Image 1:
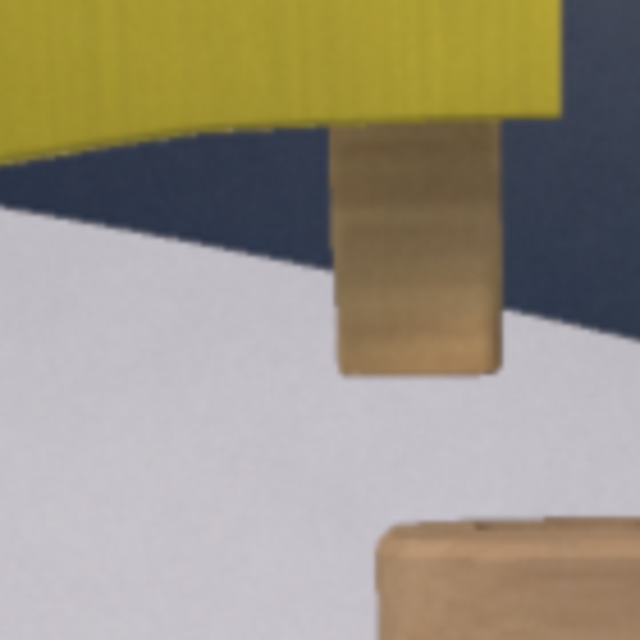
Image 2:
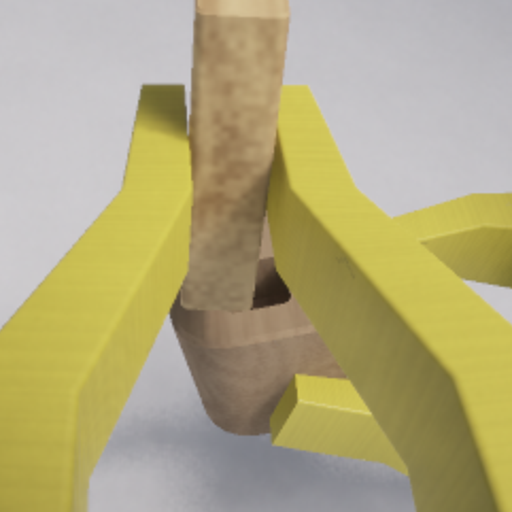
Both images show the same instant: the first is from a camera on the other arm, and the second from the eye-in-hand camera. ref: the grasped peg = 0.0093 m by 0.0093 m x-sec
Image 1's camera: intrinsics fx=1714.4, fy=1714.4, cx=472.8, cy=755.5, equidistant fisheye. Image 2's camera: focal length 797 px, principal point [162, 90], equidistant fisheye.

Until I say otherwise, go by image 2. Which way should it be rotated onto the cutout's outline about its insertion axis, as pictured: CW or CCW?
CCW

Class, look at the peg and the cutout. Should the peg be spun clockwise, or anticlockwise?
anticlockwise

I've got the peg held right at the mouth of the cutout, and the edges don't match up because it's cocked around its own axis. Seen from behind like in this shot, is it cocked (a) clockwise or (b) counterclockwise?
a

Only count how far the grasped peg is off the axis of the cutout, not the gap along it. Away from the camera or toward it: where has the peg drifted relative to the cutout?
Toward it

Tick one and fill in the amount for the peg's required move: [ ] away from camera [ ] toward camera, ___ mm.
Away from camera, 7 mm

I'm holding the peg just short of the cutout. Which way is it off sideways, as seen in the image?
Left.

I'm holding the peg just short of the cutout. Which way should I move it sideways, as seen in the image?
Right.

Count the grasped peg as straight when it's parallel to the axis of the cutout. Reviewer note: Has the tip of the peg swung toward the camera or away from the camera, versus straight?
The tip has swung 2° away from the camera.

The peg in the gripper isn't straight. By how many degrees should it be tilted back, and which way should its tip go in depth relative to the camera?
2°, tip toward the camera

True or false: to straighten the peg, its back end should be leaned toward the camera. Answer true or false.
false

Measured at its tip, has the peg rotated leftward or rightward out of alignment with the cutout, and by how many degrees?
Leftward, 15°

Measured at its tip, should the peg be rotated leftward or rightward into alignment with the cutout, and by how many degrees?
Rightward, 15°

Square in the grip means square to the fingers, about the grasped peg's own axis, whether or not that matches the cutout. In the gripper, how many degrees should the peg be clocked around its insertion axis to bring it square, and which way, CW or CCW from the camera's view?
4° CCW

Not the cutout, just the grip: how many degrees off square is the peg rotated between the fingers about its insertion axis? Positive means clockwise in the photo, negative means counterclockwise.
4°

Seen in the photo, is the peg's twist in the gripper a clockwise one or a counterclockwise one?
It's a clockwise twist.
